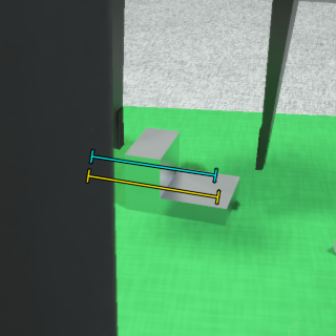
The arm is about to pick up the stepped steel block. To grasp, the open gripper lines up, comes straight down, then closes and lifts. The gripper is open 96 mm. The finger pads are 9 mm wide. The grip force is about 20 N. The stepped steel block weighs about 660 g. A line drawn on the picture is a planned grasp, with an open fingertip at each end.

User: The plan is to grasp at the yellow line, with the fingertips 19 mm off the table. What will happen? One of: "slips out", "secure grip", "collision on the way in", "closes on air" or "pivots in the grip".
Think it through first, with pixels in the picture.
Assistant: Open fingertips: [88, 176] and [217, 197]
Way in: clear.
The fingers overlap it by 25 mm from their tips.
Width at the pads: 25 mm
Once gripped, the pads press on it head-on.
Weight: about 660 g
Center of mass: [170, 179], 23 mm horizontally from the middle of where it's gripped
The pads can hold that.
Answer: secure grip
